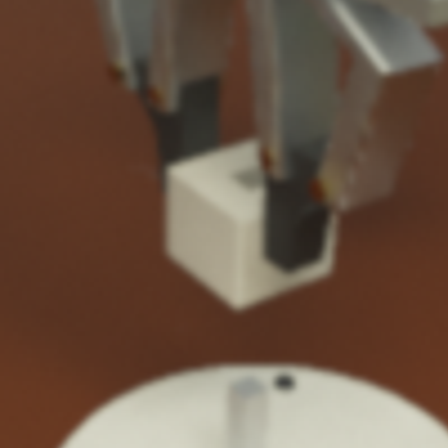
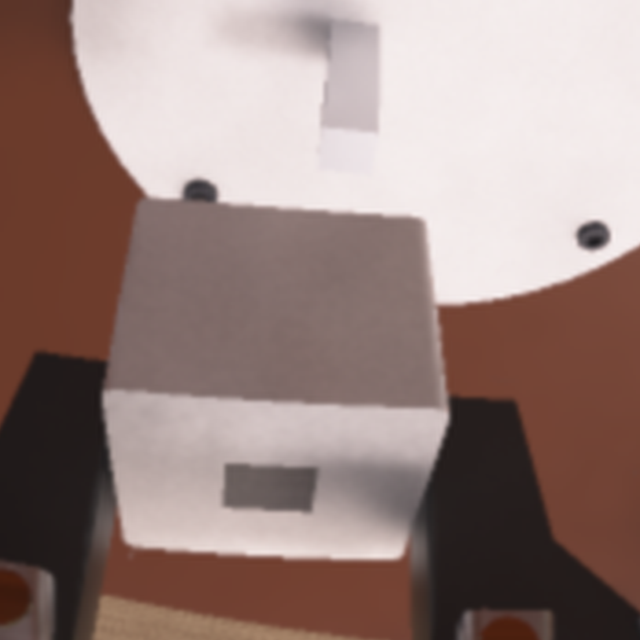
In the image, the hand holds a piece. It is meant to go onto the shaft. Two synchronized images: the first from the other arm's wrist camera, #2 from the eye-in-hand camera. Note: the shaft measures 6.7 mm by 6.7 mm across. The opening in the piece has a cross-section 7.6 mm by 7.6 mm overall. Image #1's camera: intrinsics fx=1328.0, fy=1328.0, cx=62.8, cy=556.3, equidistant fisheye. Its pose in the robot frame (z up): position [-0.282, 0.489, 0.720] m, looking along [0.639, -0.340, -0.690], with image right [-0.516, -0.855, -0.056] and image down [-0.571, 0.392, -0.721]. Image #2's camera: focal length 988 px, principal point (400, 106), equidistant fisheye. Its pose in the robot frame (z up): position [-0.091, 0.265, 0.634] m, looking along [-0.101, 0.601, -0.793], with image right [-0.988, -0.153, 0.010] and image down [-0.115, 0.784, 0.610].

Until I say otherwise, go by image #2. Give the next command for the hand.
Tilt the piece's back end 3° to the left, pivoting on its leading end. Move the piece 6.5 mm to the right and 4.2 mm away from the viewer. Then push it straight on.
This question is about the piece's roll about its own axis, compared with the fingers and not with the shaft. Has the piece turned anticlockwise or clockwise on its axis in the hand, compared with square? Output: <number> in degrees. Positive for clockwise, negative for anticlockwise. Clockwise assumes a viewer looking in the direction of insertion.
0
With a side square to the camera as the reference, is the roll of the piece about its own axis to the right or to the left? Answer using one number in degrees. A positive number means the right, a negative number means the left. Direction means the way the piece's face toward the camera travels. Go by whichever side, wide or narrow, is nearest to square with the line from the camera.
2
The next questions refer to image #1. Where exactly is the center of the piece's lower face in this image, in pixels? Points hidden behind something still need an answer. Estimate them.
(247, 261)
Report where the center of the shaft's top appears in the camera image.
(248, 387)
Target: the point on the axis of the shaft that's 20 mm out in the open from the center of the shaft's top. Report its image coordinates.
(251, 311)
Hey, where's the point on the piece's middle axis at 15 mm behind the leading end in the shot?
(251, 201)
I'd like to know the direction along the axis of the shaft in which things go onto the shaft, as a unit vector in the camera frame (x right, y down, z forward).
[0.06, 0.72, 0.69]
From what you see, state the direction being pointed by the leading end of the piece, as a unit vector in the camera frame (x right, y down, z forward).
[0.03, 0.69, 0.72]
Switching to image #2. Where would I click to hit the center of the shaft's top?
(347, 152)
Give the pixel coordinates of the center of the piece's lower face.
(274, 300)
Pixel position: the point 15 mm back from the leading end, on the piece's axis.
(270, 432)
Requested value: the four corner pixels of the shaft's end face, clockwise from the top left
(322, 127), (379, 133), (371, 176), (317, 169)
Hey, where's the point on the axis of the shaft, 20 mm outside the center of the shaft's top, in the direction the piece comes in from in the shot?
(341, 276)
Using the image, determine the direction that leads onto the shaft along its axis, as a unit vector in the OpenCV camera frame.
[-0.01, -0.61, 0.79]
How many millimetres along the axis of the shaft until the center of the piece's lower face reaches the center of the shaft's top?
27.7 mm
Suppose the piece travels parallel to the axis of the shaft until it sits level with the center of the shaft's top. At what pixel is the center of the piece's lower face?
(295, 120)
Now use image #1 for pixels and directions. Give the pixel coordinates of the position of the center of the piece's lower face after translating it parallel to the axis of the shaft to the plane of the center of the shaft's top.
(244, 366)
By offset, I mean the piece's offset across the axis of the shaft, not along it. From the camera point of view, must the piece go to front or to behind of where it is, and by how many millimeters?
To front, 7.6 mm
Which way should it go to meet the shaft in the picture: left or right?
Right
